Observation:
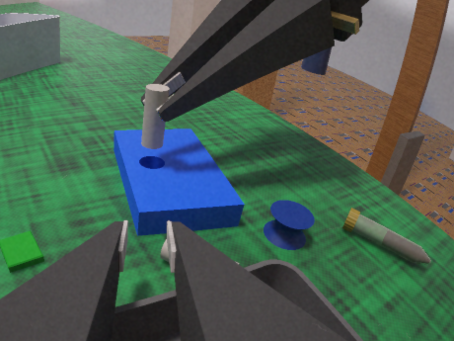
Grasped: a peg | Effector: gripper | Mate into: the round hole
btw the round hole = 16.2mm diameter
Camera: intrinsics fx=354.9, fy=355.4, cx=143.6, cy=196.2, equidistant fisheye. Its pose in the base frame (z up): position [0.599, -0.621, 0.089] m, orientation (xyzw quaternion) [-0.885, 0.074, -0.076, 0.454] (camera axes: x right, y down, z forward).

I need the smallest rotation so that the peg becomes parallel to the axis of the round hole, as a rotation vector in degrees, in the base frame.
[0, 0, 0]
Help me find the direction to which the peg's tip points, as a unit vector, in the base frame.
[-0.01, 0.00, -1.00]
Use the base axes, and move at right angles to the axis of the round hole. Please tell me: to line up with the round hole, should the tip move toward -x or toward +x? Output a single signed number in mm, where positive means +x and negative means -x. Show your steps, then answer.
Move to the right ≈ 0.9 mm, along [0.97, -0.26, 0.00]
Move away from the viewer ≈ 0.8 mm, along [0.26, 0.97, 0.00]
x: 0.9 × 0.97 + 0.8 × 0.26 = 1.1 mm
Answer: 1.1
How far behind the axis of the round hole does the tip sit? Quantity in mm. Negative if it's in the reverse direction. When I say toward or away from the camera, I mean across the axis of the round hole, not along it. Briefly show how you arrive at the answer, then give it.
Tip at [152, 144], round hole at [152, 162]
Gap along the axis ≈ 13.0 mm
Pushed straight in, it lands at [150, 162]
Its miss has a component of 0.6 px toward the viewer
Scale that way ≈ 0.8 px/mm
Offset = 0.6 / 0.8 = 0.7 mm
Answer: -0.7
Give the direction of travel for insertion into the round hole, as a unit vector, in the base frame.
[0.00, 0.00, -1.00]
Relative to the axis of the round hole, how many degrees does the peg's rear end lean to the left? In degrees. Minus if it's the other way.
0
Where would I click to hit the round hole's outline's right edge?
[165, 163]
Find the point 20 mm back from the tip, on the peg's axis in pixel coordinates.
[155, 113]
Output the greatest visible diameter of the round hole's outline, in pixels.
26 px
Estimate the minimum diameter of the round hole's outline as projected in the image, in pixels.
13 px
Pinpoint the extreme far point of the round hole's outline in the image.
[152, 156]
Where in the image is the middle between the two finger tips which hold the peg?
[152, 110]
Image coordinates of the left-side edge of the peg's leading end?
[141, 143]
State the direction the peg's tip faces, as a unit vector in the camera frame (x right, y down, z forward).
[-0.08, 0.81, 0.58]
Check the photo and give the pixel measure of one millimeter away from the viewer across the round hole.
0.8
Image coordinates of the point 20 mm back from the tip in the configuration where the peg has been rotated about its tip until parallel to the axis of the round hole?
[154, 113]
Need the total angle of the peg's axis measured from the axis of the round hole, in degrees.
0 deg
